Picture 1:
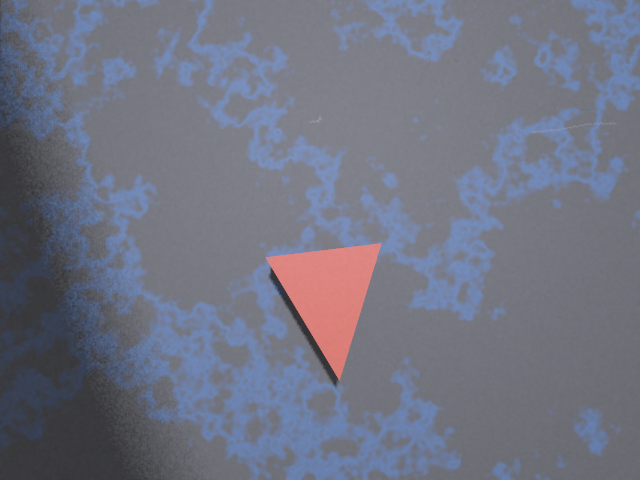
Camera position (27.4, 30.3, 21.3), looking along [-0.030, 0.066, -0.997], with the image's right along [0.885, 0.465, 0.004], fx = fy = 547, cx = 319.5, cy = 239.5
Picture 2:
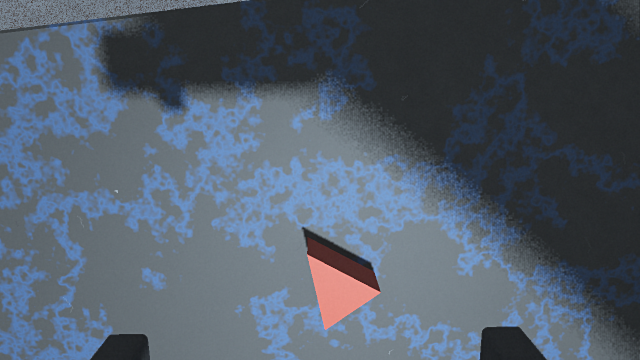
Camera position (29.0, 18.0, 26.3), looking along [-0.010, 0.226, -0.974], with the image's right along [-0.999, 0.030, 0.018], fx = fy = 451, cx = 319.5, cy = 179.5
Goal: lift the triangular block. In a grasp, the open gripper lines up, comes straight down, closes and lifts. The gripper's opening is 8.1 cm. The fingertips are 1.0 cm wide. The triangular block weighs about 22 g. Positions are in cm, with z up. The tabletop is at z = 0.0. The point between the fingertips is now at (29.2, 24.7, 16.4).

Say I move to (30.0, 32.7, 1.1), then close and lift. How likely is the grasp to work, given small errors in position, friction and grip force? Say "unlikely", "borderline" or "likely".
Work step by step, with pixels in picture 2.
Open fingertips: (238, 321) and (370, 318)
Their height above the table: 1.1 cm
Way in: clear.
The fingers overlap it by 1.7 cm from their tips.
They only catch its edge, so the first finger pushes it aside.
Answer: unlikely
